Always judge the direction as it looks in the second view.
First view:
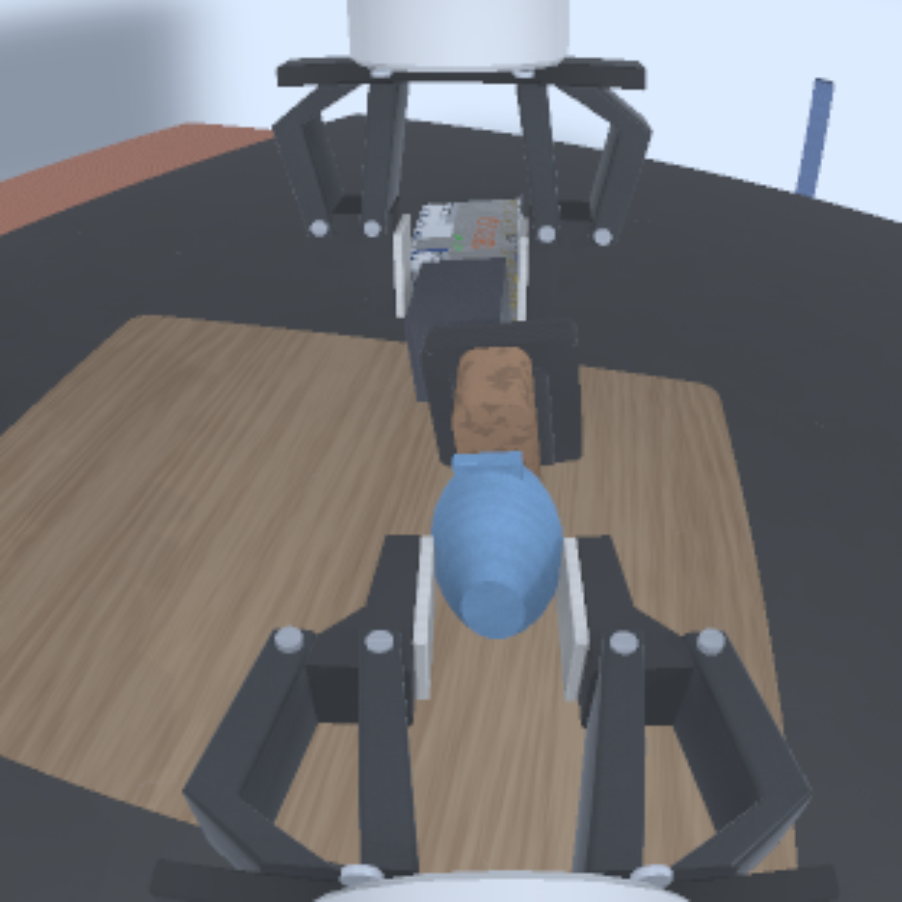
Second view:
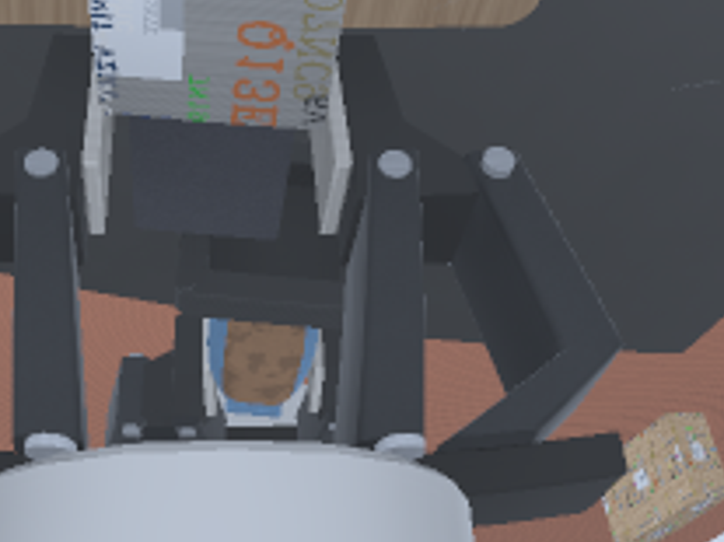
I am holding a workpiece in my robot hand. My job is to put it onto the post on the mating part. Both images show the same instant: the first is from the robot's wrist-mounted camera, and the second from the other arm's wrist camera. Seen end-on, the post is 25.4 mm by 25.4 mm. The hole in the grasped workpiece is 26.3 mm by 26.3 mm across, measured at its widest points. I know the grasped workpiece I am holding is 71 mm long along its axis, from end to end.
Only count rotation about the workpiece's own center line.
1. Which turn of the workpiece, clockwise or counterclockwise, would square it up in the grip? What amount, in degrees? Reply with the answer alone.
7° counterclockwise
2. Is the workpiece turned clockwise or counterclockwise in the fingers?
Clockwise
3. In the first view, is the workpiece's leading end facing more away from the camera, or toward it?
Away
